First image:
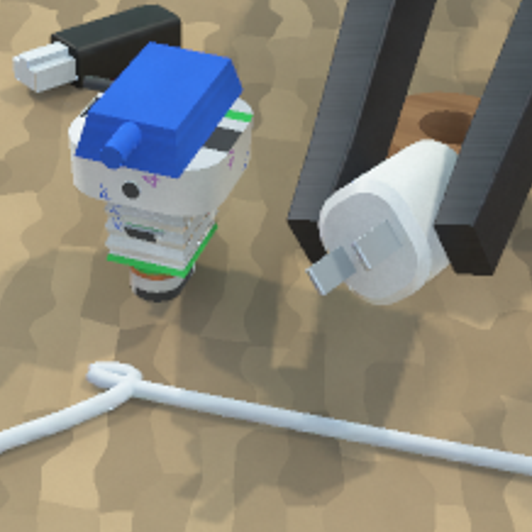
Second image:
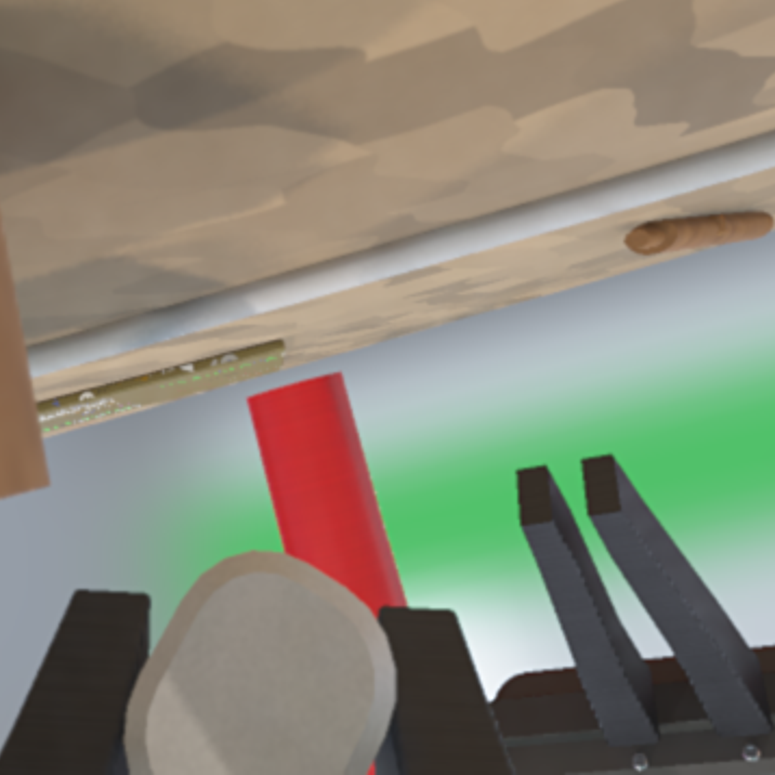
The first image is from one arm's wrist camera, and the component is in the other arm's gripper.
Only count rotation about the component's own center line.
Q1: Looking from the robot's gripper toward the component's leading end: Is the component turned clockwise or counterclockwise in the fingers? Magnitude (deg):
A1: clockwise, 28 degrees
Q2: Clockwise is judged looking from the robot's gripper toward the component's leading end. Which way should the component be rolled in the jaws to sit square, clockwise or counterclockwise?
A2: counterclockwise
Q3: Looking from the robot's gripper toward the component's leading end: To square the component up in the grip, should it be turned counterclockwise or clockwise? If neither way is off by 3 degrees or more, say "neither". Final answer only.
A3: counterclockwise
